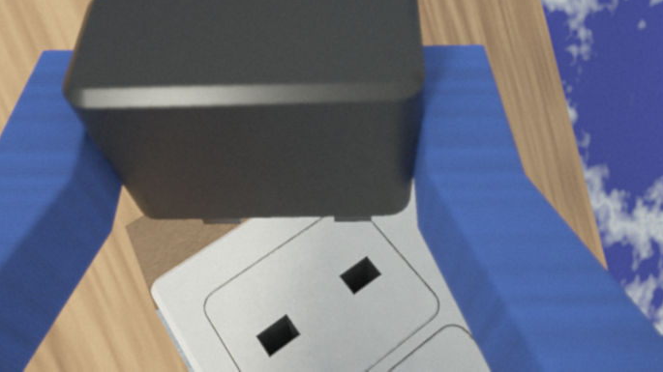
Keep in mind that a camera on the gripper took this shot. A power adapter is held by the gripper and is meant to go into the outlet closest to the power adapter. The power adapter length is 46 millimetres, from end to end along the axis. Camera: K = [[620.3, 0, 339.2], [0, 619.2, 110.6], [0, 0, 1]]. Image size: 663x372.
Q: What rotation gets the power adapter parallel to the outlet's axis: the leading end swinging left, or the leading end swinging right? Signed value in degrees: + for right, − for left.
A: 0.7
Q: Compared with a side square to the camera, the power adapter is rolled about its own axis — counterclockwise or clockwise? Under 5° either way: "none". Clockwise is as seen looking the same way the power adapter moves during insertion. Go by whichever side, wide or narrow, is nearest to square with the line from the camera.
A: Clockwise
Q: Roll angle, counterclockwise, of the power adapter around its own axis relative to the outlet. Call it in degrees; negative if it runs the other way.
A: -36.2
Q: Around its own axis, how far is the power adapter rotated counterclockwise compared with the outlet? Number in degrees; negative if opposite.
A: -36.2
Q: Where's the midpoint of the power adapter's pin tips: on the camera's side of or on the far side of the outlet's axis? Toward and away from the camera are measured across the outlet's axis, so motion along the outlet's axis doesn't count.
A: Far side
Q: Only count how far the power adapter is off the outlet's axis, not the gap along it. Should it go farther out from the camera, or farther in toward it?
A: Farther in toward the camera, 2.4 mm.
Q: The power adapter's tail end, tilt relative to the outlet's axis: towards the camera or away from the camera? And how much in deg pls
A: Towards, 2.1°
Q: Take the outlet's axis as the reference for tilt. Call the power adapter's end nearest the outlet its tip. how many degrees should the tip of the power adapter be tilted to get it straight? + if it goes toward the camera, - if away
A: +2.1°
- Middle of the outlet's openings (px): [320, 304]
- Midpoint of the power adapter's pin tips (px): [288, 213]
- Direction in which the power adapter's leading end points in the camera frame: [0.04, 0.58, 0.82]
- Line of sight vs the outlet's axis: 20.4°
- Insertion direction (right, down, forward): [0.06, 0.60, 0.80]
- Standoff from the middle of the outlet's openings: 38.7 mm
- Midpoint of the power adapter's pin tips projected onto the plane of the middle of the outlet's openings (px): [310, 296]
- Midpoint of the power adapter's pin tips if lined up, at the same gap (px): [301, 223]
